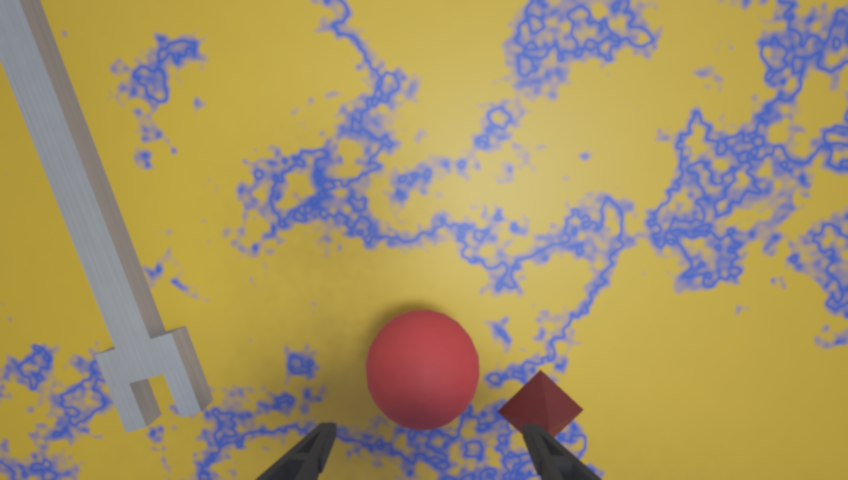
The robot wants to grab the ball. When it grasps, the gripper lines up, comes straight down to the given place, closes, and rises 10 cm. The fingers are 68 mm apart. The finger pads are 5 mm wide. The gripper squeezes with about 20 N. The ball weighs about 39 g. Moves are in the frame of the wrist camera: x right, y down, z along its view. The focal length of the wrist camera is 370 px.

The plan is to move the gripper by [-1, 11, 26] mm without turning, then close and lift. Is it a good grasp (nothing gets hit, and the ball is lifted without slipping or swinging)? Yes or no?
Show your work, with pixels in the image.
Open fingertips: [347, 424] and [503, 425]
Their height above the table: 30 mm
Way in: clear.
The fingers overlap it by 7 mm from their tips.
They only catch its edge, so the first finger pushes it aside.
Answer: No
